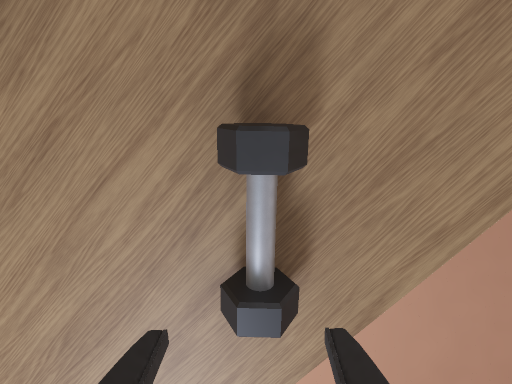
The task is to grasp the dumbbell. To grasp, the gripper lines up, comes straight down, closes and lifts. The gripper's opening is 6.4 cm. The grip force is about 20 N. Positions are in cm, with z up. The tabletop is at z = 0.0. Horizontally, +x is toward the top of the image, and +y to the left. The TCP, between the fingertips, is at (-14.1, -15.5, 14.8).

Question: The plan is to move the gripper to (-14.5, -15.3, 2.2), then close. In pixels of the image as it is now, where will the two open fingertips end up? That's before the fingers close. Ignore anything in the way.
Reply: (213, 228) and (289, 226)

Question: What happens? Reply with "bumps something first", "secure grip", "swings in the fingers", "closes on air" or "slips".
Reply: secure grip

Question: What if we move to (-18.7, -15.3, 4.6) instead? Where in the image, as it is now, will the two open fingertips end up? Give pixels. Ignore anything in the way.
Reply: (210, 288) and (290, 287)

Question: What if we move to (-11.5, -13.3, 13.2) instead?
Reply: (125, 260) and (269, 257)

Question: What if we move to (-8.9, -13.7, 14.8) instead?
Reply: (108, 219) and (283, 215)

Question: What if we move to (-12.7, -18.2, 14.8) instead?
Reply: (231, 308) and (394, 306)
